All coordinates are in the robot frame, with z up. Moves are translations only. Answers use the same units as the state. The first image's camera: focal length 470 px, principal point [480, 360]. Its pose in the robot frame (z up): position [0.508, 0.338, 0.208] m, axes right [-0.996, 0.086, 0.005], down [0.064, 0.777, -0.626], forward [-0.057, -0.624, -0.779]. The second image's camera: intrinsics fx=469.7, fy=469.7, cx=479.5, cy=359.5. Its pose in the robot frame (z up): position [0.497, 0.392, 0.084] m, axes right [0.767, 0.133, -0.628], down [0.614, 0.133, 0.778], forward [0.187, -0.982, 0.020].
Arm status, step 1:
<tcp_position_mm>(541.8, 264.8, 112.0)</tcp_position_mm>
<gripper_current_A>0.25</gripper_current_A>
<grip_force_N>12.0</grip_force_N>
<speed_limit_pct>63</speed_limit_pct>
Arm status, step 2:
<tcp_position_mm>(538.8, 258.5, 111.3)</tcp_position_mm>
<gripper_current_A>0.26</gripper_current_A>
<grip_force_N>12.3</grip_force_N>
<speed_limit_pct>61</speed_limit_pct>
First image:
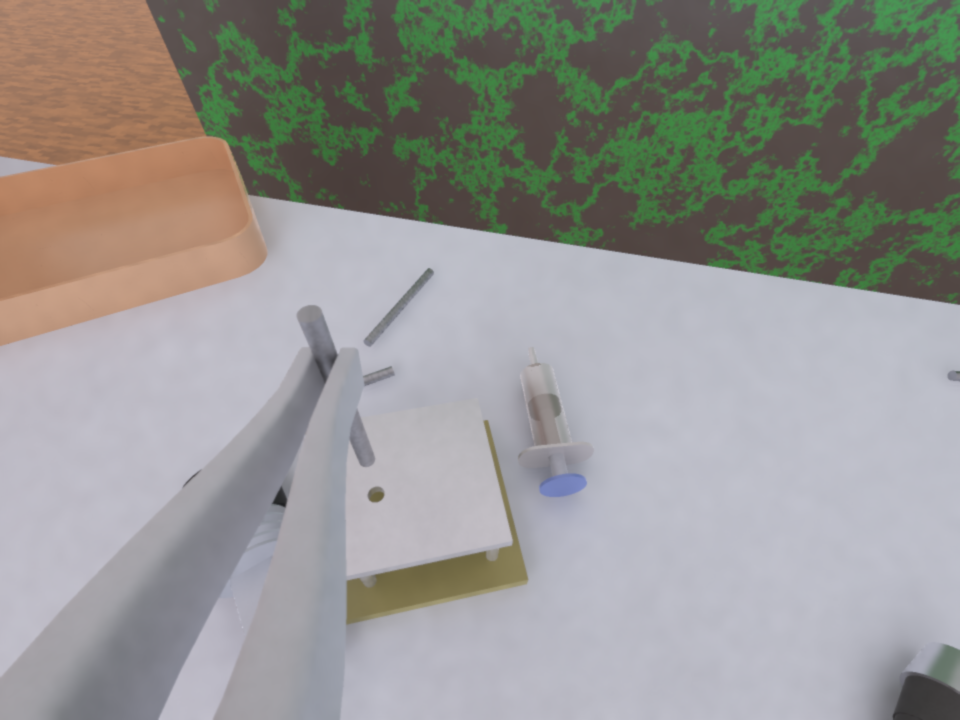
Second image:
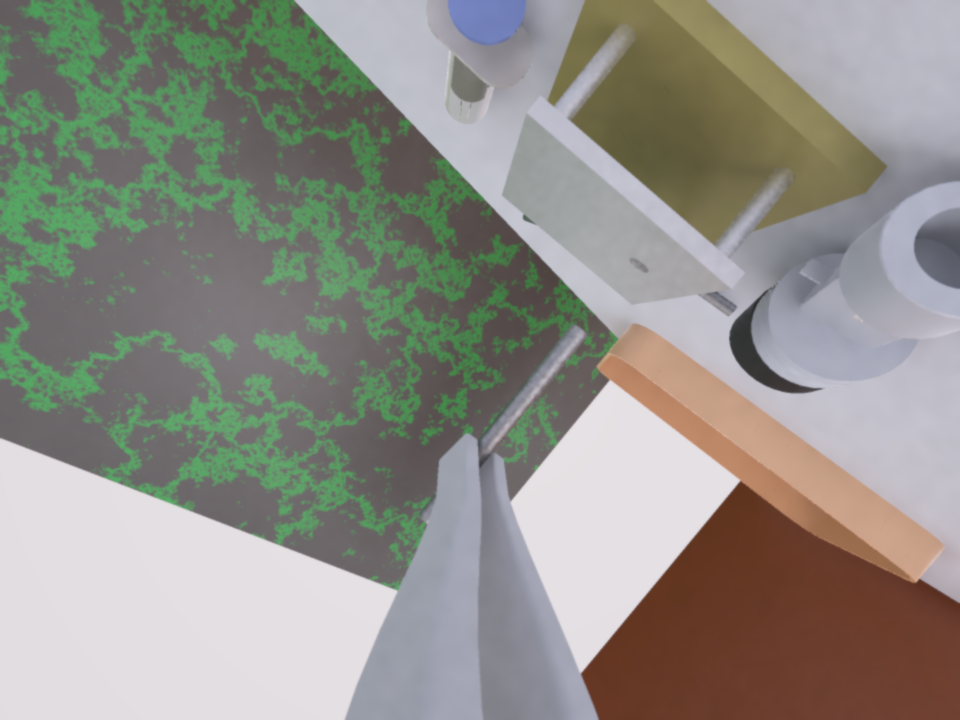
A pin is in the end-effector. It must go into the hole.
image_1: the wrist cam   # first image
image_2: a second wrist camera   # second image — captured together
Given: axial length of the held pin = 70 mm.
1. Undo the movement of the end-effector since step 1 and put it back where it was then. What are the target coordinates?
(541.8, 264.8, 112.0)
